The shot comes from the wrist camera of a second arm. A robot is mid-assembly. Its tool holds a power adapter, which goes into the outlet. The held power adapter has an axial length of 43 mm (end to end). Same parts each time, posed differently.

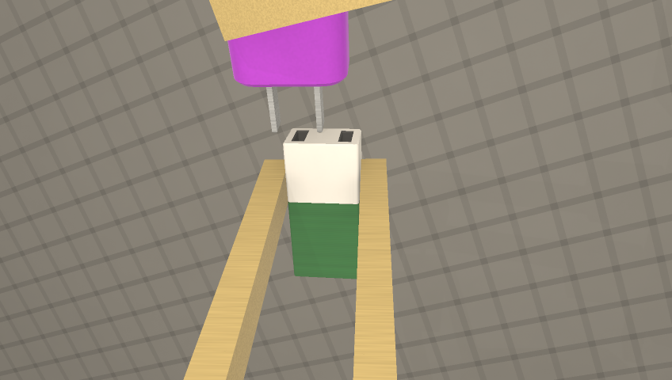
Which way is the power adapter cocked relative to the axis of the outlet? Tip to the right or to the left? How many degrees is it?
right, 1°
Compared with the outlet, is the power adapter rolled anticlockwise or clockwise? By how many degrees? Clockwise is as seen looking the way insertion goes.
anticlockwise, 2°
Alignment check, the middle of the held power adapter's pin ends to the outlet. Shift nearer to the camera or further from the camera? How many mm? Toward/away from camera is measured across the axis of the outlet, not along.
nearer, 6.0 mm
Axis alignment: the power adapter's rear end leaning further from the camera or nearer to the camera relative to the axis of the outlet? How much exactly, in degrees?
nearer, 9°
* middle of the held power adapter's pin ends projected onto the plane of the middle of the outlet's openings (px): (298, 129)

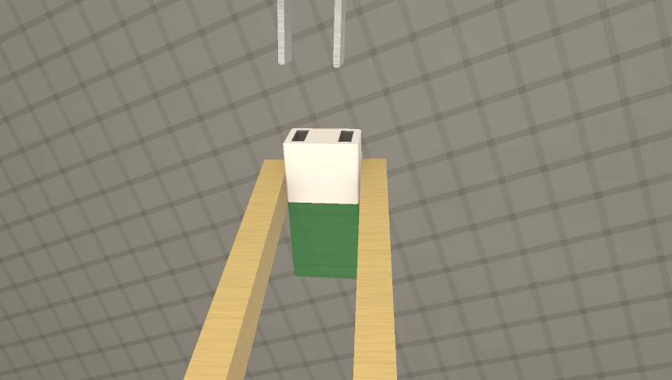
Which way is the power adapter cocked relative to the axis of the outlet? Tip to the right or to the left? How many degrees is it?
left, 4°
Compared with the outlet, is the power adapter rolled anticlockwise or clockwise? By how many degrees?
clockwise, 3°
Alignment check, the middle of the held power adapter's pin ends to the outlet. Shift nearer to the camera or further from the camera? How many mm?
further, 11.8 mm
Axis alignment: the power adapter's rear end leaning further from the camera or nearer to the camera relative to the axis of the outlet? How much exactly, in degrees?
further, 4°
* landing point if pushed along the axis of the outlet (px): (316, 152)
